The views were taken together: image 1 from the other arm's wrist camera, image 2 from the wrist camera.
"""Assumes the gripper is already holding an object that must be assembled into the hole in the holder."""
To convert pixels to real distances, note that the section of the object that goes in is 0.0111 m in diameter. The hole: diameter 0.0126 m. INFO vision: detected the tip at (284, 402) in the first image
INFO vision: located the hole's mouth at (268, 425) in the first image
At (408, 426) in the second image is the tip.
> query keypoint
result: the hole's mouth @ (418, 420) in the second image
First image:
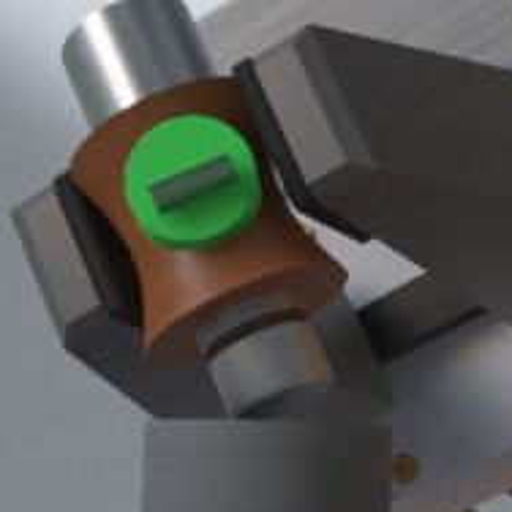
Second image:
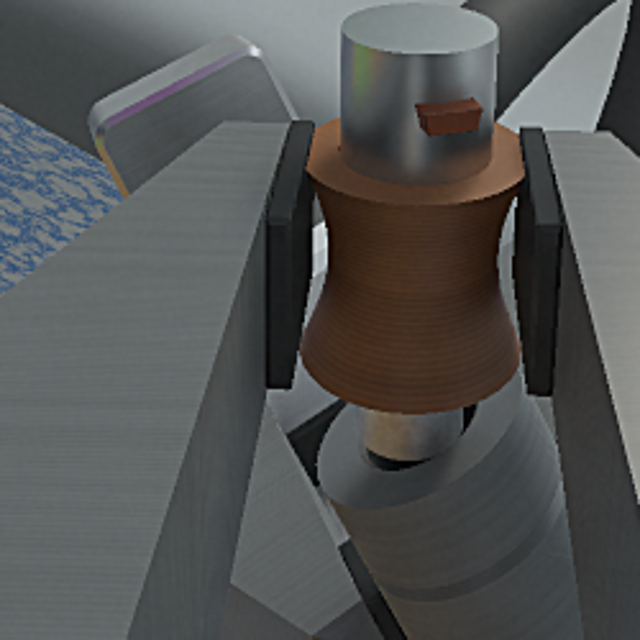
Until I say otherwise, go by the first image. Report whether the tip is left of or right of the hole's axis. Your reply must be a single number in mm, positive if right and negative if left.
1
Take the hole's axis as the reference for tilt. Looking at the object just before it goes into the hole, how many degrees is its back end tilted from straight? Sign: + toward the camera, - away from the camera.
-10°
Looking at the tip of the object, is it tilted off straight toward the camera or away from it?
Toward
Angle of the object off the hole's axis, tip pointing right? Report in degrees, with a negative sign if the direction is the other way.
24
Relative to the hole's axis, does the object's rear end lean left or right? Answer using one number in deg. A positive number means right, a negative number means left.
-24
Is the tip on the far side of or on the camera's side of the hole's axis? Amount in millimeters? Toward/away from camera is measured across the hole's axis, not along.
4 mm to the far side
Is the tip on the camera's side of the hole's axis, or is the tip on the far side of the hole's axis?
Far side
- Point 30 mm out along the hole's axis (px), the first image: (276, 116)
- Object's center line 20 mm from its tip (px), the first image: (207, 225)
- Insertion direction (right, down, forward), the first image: [-0.03, 1.00, -0.05]
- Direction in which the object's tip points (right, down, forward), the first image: [0.39, 0.90, -0.20]
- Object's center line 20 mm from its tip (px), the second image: (413, 249)
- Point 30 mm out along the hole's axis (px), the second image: (292, 184)
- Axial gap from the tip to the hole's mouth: 2 mm
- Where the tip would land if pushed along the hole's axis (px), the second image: (418, 445)
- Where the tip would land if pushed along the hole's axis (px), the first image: (283, 427)
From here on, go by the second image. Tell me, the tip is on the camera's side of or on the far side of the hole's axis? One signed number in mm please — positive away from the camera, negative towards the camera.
-4
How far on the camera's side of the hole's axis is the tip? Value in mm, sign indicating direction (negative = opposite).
4
